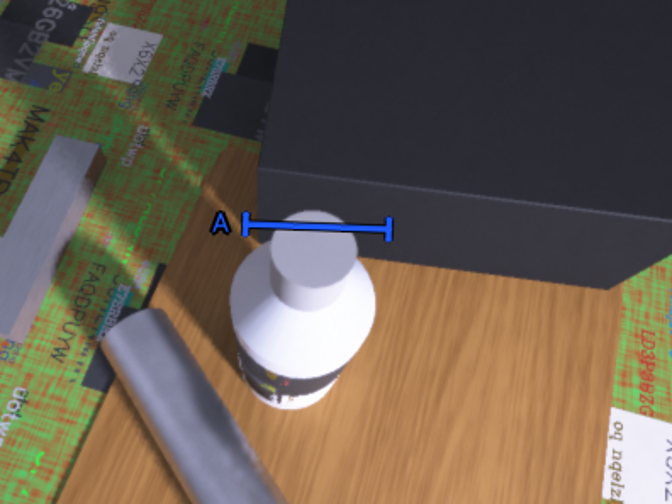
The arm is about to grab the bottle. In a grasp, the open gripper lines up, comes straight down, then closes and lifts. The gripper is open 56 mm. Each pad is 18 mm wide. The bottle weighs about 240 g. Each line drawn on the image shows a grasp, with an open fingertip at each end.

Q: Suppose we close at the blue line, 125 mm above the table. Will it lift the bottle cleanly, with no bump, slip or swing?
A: No
